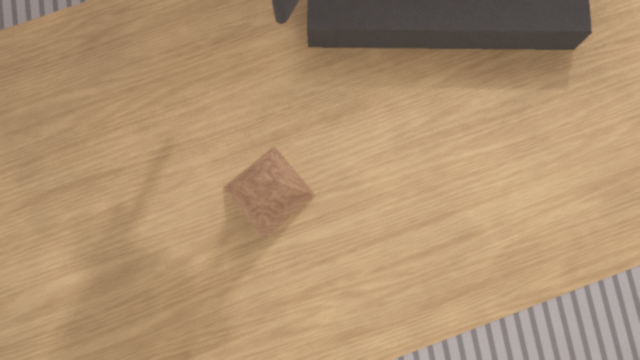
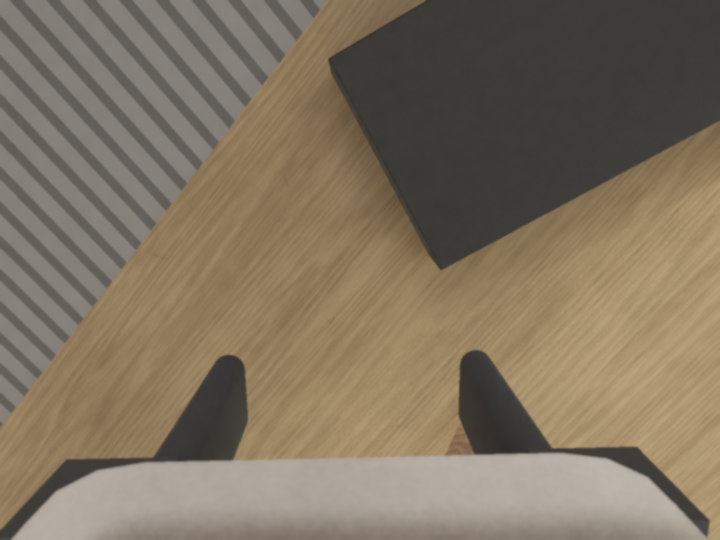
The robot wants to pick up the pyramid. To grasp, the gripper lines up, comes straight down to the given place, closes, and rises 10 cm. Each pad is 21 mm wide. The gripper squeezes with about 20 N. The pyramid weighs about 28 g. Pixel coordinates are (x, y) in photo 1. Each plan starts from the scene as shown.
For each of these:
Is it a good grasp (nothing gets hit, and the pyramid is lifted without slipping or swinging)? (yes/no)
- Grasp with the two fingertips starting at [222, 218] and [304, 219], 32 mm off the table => no
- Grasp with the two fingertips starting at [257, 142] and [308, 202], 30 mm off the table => yes
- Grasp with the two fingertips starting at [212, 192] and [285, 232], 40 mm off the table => no
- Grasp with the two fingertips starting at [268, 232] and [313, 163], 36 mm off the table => no
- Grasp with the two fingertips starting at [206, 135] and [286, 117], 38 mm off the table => no
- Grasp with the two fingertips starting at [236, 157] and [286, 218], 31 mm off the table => yes
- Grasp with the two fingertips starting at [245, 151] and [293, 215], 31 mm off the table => yes
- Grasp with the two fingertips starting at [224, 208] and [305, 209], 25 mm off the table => no
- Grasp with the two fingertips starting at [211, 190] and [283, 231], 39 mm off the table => no
